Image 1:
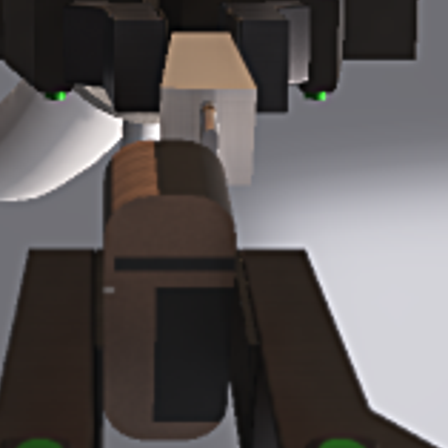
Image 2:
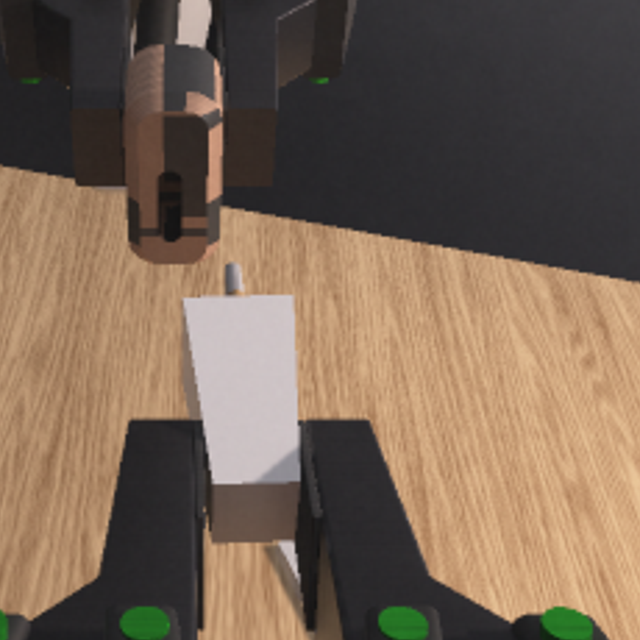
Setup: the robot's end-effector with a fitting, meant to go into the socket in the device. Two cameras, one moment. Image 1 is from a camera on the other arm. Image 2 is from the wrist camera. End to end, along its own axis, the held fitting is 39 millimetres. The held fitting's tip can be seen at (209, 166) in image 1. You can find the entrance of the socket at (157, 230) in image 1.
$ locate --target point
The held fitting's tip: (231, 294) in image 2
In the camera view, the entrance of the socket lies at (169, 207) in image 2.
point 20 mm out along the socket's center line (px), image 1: (151, 158)
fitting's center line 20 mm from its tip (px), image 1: (204, 108)
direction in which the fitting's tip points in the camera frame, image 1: [-0.04, 0.41, -0.91]
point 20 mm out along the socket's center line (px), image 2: (169, 291)
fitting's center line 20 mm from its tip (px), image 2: (242, 397)
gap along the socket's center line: 24.9 mm
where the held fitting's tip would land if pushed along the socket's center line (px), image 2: (226, 188)
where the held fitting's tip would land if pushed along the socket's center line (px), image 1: (225, 256)

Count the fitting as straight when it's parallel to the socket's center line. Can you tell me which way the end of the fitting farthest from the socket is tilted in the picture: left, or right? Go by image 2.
Right

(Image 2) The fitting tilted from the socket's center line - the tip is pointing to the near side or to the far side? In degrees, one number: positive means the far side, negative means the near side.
0

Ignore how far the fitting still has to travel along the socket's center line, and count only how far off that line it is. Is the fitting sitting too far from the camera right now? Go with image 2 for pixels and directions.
No

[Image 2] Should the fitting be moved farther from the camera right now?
Yes

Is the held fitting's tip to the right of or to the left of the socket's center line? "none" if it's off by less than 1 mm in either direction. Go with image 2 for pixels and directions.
right

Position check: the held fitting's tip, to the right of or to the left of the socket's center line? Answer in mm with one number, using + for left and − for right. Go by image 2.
-9.2

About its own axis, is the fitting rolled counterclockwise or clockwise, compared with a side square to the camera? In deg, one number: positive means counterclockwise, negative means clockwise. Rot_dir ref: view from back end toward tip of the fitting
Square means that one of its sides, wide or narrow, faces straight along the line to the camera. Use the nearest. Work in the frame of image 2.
-6

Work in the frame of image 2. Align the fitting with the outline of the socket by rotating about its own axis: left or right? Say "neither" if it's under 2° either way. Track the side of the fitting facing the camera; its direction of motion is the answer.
neither
